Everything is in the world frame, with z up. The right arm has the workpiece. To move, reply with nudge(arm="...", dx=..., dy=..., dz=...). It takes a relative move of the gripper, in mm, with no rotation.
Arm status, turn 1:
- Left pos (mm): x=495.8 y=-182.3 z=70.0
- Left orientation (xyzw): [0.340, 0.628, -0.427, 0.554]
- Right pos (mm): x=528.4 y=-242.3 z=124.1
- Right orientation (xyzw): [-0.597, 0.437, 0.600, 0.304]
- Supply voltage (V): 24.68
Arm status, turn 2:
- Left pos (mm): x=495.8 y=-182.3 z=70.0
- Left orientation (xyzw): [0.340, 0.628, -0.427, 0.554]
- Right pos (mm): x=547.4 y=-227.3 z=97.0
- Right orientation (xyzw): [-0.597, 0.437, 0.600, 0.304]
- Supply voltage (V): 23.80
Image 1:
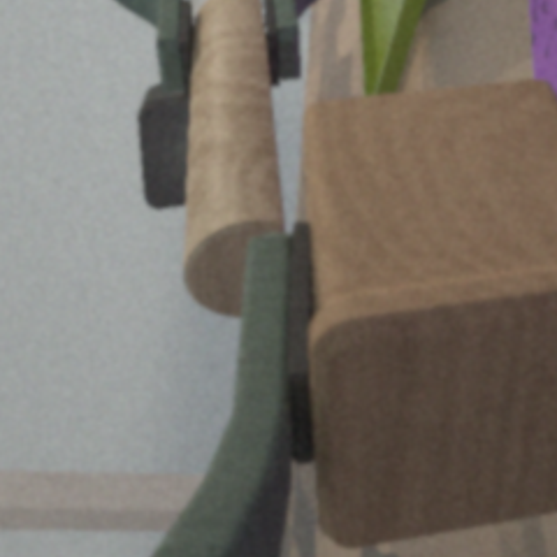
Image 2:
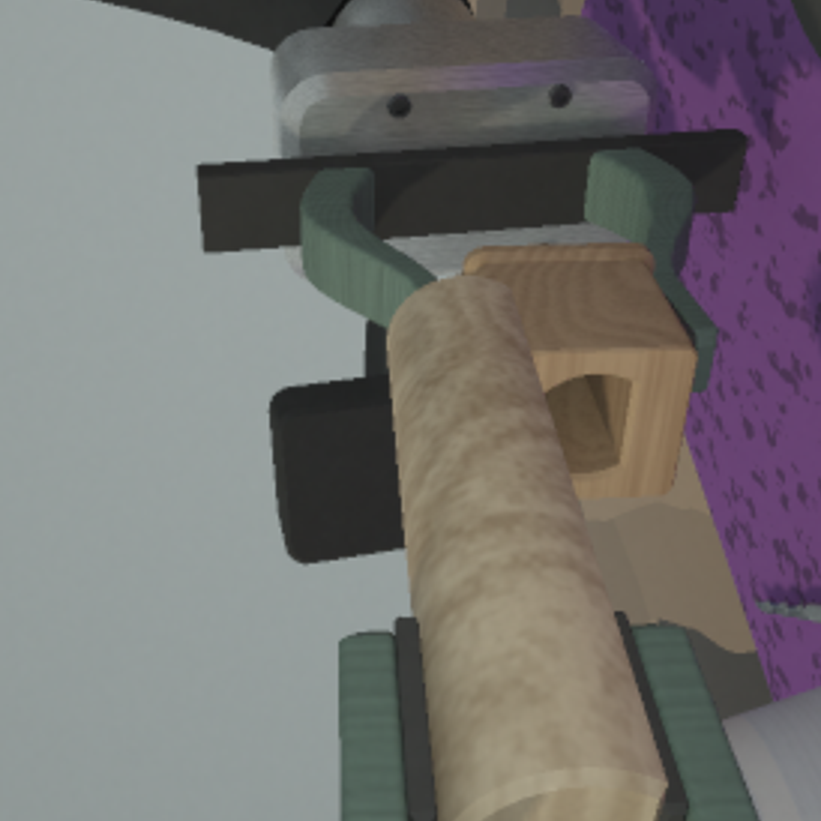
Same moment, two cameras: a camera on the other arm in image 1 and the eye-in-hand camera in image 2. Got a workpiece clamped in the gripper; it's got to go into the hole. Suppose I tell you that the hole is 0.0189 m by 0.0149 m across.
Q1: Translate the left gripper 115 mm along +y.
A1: nudge(arm="left", dx=0.0, dy=115.0, dz=0.0)
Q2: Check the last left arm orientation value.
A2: [0.340, 0.628, -0.427, 0.554]
